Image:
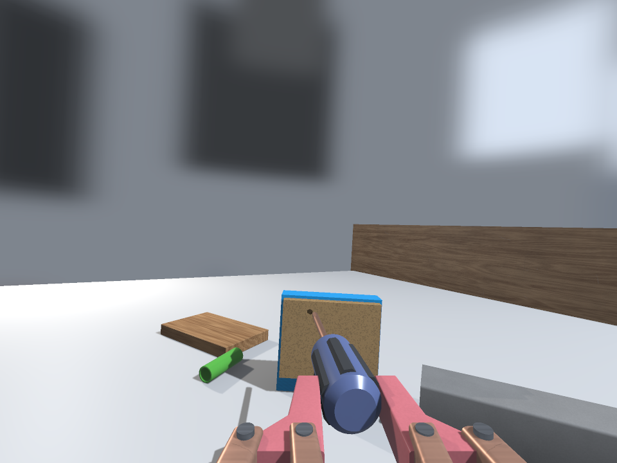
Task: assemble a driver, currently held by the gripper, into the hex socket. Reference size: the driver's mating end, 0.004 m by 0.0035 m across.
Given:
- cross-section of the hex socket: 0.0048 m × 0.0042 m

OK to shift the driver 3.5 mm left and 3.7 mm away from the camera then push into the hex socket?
Not yet. Tilt the driver's tail end 6 deg left, pivoting on its tip. Turn it 2 deg clockwise, as seen from its tail end. Then make that move, and slide it straight in.
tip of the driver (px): [314, 314]
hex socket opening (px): [309, 312]
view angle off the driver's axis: 18 deg
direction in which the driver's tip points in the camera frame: [-0.10, 0.00, 0.99]

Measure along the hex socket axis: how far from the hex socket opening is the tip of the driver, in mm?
Hard to tell from this far: roughly 13 to 36 mm. A closer look would settle it.
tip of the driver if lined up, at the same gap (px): [309, 319]
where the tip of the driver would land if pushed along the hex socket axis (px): [314, 306]
